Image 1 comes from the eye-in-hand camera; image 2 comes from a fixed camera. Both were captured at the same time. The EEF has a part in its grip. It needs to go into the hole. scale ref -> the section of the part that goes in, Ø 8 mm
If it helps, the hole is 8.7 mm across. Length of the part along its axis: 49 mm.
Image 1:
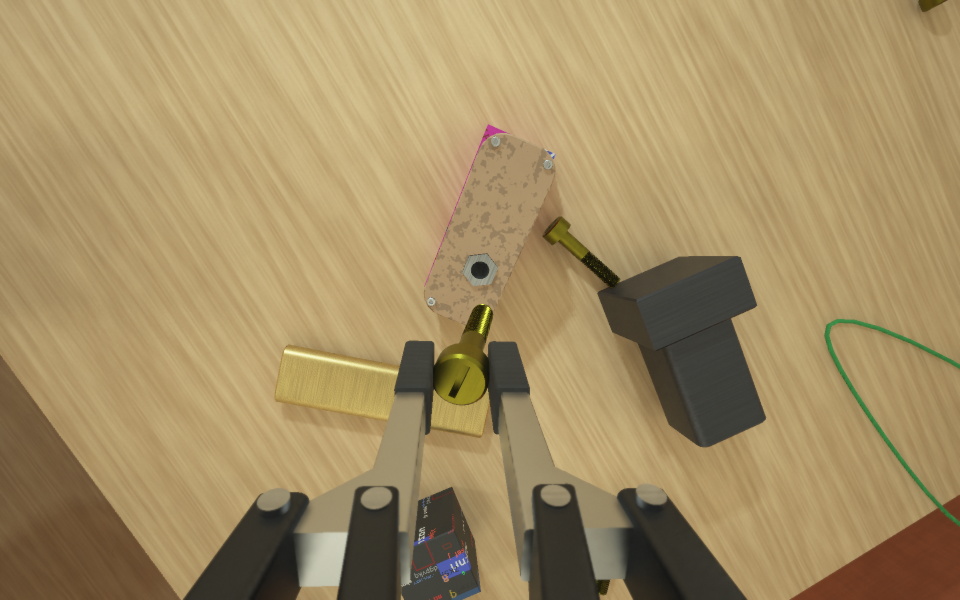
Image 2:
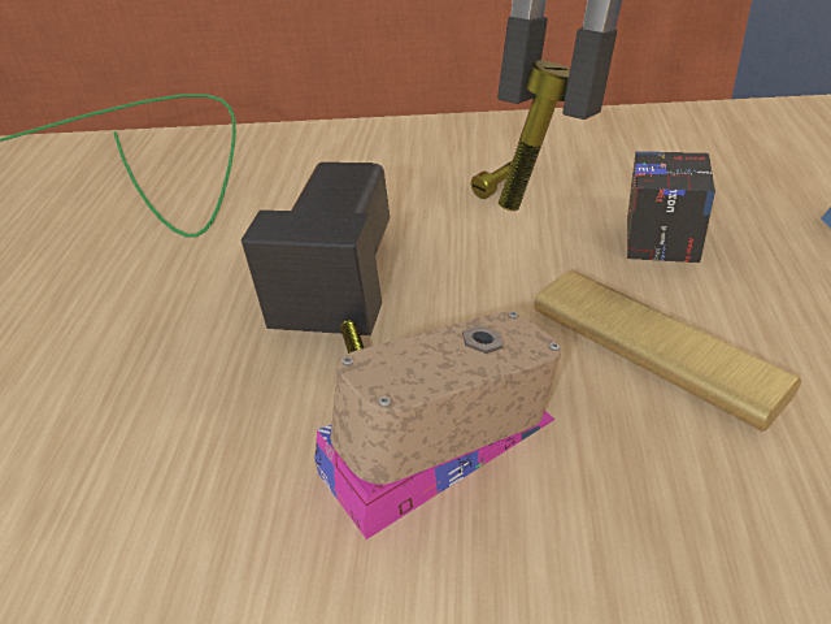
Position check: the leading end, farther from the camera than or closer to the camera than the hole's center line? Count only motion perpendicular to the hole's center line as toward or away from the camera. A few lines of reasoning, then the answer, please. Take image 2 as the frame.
Image 2: leading end at (508, 206), hole at (482, 337)
Image 1: leading end at (482, 313), hole at (480, 270)
Let g be the gap along the axis, d the offset away from image 2's camera, and s the offset to the right in image 2
s ≈ -1.4 mm
In image 2 it looks 46.8 mm out along the axis: 0.84 g + 0.54 d = 46.8
In image 1 it looks 15.5 mm out along the axis: 0.27 g + 0.87 d + 0.4 s = 15.5
Solving: g = 54.8 mm, d = 1.5 mm
Final answer: farther
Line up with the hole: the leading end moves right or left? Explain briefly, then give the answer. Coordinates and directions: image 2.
Leading end at (508, 206), hole at (482, 337)
Gap along the axis ≈ 54.6 mm
Pushed straight in, it lands at (479, 335)
Its miss has a component of 3.6 px left
Scale that way ≈ 2.59 px/mm
Offset = 3.6 / 2.59 = 1.4 mm
Final answer: right
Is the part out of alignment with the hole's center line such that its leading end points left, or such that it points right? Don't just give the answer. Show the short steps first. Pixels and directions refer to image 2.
Leading end at (508, 206)
30 mm back along its center line: (536, 125)
If it were straight, that would be at (527, 121)
The difference has a component of 10.0 px right
At about 3.07 px/mm, that's 10.0 / 3.07 = 3.3 mm
Its tail end leans asin(3.3 / 30) = 6° that way, so its leading end points left
Final answer: left
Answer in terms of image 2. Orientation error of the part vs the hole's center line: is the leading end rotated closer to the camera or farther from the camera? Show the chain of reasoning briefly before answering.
If it were straight, the part would be seen about 68° from end-on
It's seen about 66° from end-on
Its tail end leans 68 - 66 = 2° closer to the camera, so its leading end points farther from the camera
Final answer: farther
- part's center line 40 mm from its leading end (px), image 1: (464, 365)
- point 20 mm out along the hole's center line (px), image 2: (492, 293)
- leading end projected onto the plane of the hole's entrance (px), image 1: (483, 271)
